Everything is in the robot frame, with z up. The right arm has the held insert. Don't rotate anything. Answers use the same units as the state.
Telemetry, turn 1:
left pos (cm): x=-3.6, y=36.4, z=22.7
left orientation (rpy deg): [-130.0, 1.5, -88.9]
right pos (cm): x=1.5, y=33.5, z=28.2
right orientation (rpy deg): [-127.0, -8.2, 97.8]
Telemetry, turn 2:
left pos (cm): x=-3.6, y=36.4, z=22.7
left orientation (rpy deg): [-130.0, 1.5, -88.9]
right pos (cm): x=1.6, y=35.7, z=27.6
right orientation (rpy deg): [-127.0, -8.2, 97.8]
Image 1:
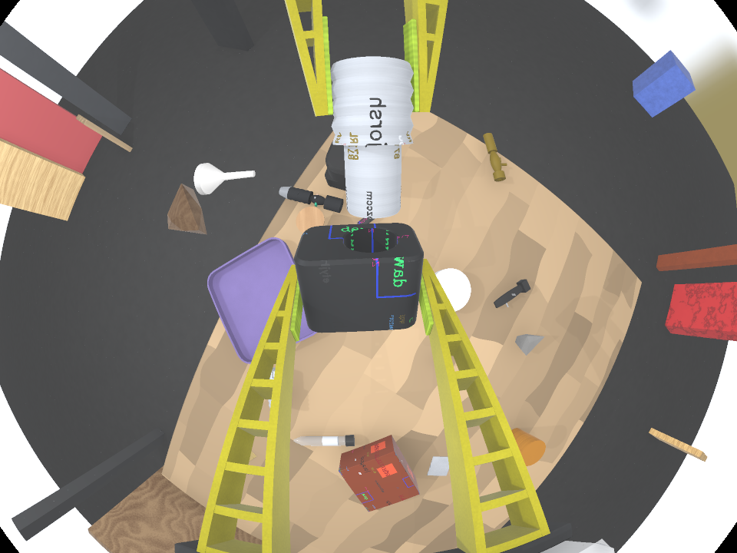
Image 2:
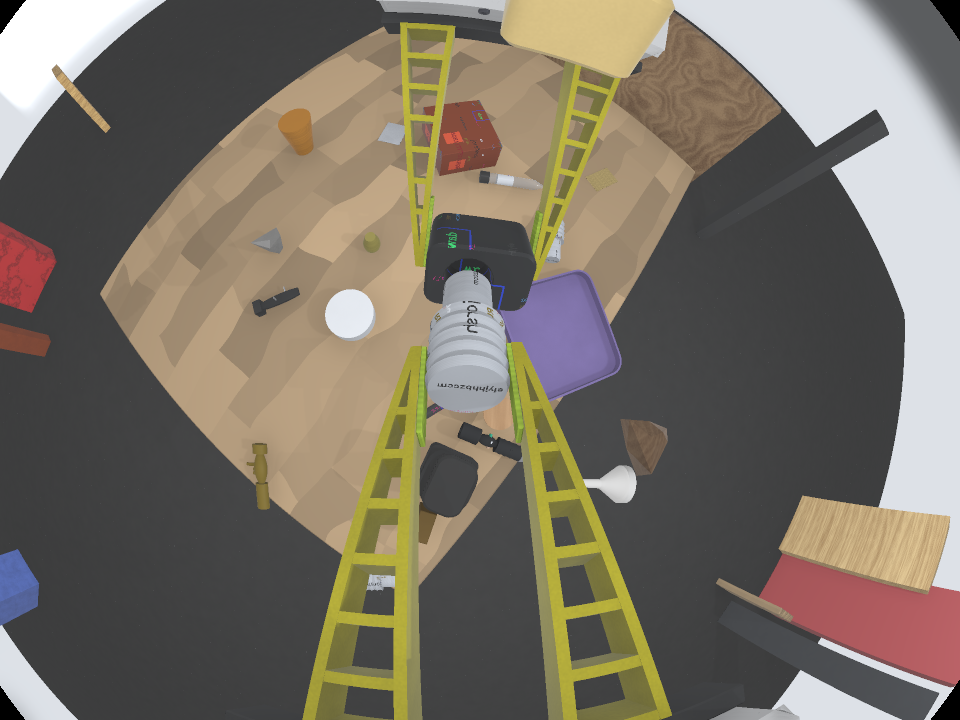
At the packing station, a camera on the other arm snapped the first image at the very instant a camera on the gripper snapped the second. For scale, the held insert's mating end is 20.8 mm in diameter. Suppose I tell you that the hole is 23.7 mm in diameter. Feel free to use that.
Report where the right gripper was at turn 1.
x=1.5, y=33.5, z=28.2
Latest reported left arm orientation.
[-130.0, 1.5, -88.9]
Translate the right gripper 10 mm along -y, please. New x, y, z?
x=1.6, y=34.7, z=27.6
